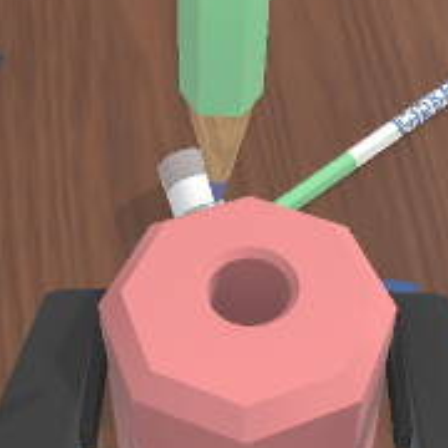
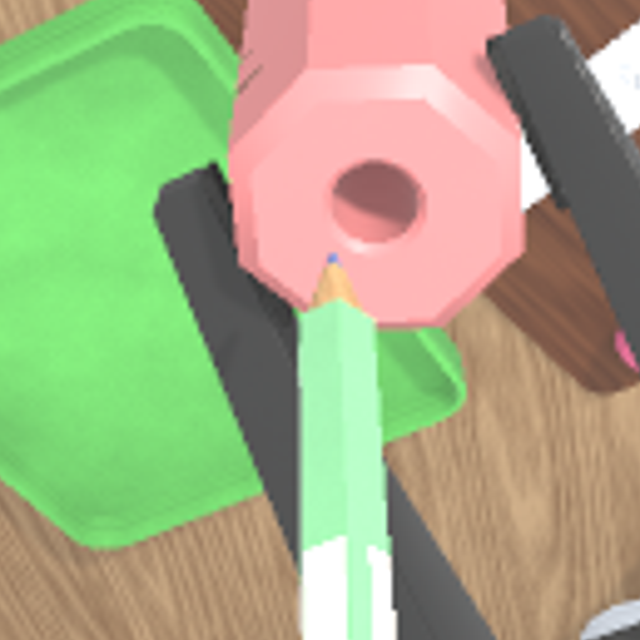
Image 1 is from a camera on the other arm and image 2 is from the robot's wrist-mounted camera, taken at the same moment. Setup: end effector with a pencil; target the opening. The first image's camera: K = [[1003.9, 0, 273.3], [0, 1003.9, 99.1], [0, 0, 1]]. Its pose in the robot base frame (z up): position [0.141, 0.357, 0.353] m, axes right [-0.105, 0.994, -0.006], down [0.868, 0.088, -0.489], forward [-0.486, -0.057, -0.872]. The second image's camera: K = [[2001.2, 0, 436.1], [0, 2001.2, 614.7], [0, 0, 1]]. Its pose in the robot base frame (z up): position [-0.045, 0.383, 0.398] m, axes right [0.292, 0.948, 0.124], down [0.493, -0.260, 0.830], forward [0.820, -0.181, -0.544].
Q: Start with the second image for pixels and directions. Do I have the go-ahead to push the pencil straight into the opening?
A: Not yet. Tilt the pencil's back end 2 degrees left, pivoting on its leading end. Move the pencil 4.2 mm right. Then guide it straight in.
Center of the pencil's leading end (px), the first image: [217, 199]
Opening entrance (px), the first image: [249, 285]
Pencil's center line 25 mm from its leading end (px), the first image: [223, 11]
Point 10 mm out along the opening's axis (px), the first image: [250, 226]
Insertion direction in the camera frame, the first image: [-0.03, 0.74, 0.67]
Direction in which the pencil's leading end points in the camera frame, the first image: [-0.06, 0.73, 0.68]
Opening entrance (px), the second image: [374, 207]
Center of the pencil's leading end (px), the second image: [332, 255]
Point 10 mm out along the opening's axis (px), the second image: [374, 253]
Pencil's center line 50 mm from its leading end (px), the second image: [344, 554]
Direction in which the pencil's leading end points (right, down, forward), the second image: [-0.06, -0.63, 0.78]
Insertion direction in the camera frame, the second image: [-0.02, -0.63, 0.78]
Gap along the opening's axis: 11.5 mm
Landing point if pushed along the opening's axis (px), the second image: [335, 202]
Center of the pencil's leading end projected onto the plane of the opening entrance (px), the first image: [218, 268]
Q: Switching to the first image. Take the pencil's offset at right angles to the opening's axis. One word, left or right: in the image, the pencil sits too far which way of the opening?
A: left
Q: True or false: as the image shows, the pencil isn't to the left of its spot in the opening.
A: False
